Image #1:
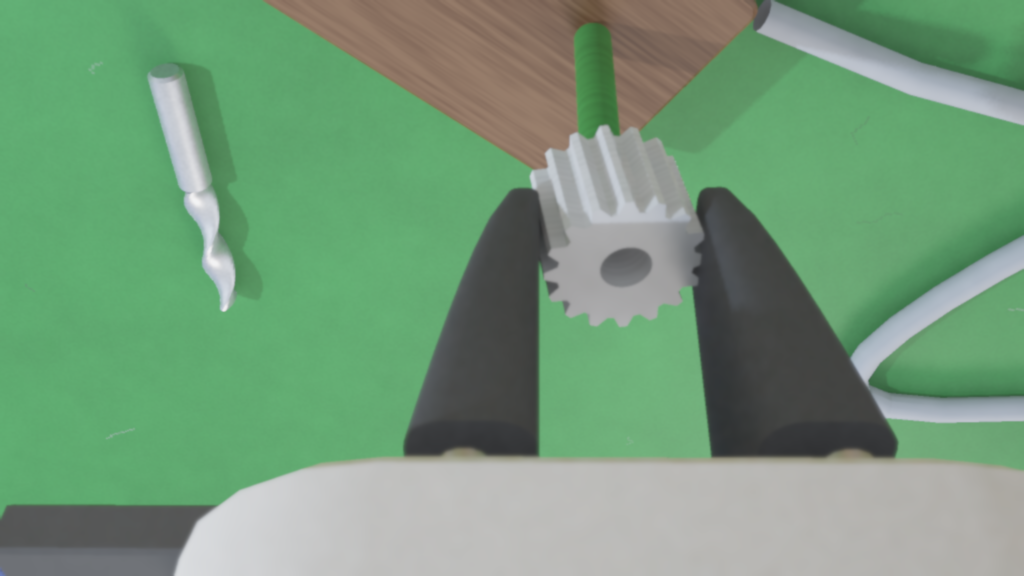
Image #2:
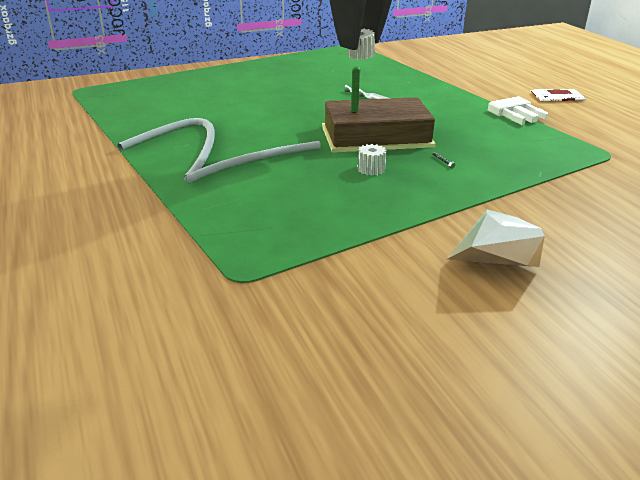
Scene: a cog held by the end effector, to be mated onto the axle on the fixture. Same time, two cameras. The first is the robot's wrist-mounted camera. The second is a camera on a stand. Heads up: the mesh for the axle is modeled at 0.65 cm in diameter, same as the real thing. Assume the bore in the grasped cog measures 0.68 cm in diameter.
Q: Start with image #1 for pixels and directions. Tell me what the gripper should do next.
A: Swing the cog's back end 8° to the left, pivoting on its leading end. Shift the cog 4.2 mm further from the camera. Then push it straight on.
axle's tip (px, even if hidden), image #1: (601, 166)
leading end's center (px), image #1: (602, 189)
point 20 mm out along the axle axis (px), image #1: (607, 255)
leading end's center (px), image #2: (361, 54)
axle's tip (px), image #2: (356, 66)
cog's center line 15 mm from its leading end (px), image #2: (360, 35)
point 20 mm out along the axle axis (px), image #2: (357, 41)
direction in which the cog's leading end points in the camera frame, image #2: [0.09, 0.78, 0.62]
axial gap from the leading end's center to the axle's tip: 10.8 mm
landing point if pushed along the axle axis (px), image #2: (360, 67)
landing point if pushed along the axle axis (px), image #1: (599, 143)
